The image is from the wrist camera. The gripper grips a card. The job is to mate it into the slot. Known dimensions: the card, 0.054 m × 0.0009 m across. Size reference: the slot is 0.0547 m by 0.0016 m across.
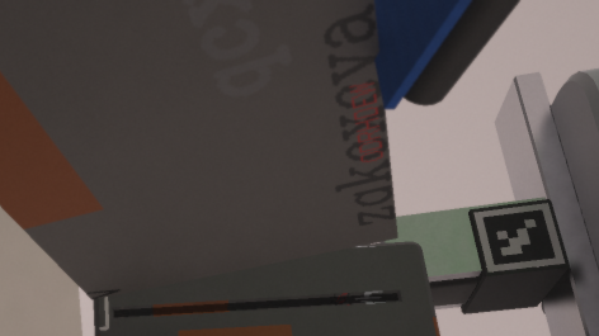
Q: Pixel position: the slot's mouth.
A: [253, 304]
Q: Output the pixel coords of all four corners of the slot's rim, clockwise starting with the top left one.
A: [116, 308], [394, 292], [395, 299], [117, 316]
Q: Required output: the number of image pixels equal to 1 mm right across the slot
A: 5.3
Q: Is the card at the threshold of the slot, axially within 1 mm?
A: No
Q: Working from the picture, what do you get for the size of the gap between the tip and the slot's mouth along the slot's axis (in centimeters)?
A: 1.6 cm
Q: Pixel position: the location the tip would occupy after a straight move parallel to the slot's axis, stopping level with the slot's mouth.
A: [224, 306]
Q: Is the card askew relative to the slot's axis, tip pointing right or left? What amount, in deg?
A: Right, 17°
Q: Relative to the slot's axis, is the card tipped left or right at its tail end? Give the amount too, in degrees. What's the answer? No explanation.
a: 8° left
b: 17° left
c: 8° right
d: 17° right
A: b
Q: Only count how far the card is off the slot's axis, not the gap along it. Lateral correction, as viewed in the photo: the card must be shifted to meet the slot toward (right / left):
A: Right
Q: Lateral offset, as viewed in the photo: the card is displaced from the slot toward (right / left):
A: Left
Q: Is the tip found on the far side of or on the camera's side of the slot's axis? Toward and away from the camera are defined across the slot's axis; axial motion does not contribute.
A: Camera's side
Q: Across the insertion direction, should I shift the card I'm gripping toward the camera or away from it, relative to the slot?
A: I should shift it away from the camera.
